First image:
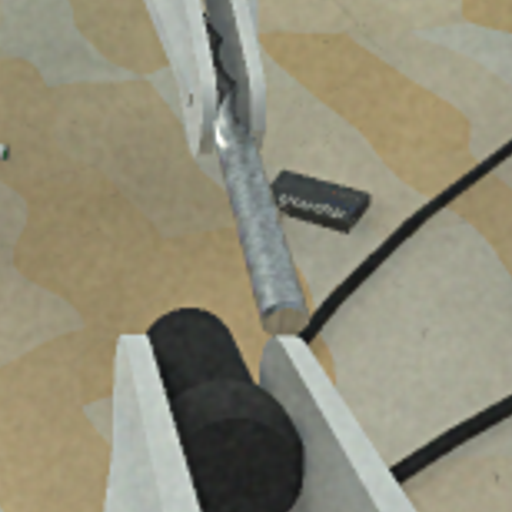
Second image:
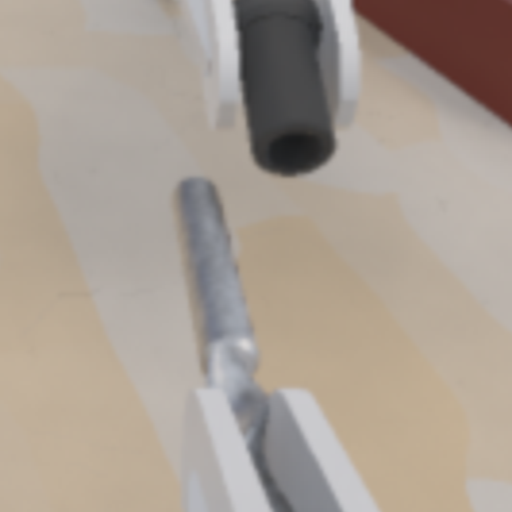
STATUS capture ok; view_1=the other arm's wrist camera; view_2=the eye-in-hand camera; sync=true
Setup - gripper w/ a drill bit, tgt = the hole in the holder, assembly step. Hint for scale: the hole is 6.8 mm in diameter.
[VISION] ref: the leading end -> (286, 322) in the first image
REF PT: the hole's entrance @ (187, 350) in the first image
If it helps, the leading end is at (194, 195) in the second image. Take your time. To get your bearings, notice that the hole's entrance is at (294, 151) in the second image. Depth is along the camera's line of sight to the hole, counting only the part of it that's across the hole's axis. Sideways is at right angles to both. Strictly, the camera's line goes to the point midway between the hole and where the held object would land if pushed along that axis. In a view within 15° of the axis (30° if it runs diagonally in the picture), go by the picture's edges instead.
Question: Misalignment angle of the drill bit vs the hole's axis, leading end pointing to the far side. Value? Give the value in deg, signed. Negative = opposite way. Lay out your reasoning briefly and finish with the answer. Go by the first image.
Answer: Leading end at (286, 322)
50 mm back along its center line: (218, 83)
If it were straight, that would be at (206, 191)
The difference has a component of 97.7 px to the near side
At about 6.13 px/mm, that's 97.7 / 6.13 = 15.9 mm
Its rear end leans asin(15.9 / 50) = 19° that way, so its leading end points to the far side
Answer: +19

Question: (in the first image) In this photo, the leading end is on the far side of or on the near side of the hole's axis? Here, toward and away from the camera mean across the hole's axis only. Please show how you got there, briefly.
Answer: The first image: leading end at (286, 322), hole at (187, 350)
The second image: leading end at (194, 195), hole at (294, 151)
Let g be the gap along the axis, d the offset away from the first image's camera, and s the offset to the right in the first image
s ≈ 11.2 mm
In the first image it looks -0.8 mm out along the axis: 0.46 g - 0.89 d + 0.09 s = -0.8
In the second image it looks 3.0 mm out along the axis: 0.77 g + 0.47 d - 0.43 s = 3.0
Solving: g = 6.8 mm, d = 5.5 mm
Answer: far side

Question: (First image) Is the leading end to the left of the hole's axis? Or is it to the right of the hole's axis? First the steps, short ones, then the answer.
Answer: Leading end at (286, 322), hole at (187, 350)
Gap along the axis ≈ 6.8 mm
Pushed straight in, it lands at (302, 349)
Its miss has a component of 104.4 px right
Scale that way ≈ 9.31 px/mm
Offset = 104.4 / 9.31 = 11.2 mm
Answer: right

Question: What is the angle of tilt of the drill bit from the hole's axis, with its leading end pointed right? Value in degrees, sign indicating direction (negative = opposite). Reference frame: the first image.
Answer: -10
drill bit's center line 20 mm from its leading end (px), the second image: (215, 295)
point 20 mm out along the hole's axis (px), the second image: (321, 291)
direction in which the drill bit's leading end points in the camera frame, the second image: [0.00, -0.43, 0.90]
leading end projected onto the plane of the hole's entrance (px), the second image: (189, 151)

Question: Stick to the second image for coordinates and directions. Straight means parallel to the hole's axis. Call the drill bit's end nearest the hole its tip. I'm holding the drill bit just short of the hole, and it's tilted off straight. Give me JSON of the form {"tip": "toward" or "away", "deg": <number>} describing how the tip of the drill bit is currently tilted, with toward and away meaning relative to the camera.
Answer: {"tip": "away", "deg": 21}

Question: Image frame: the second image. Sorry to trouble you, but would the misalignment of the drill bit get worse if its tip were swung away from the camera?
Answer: Yes

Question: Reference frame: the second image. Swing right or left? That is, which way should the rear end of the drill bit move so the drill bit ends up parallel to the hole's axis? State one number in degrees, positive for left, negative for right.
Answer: +4

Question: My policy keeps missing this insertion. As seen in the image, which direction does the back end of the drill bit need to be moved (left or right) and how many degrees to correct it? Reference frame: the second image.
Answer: Left, 4 degrees
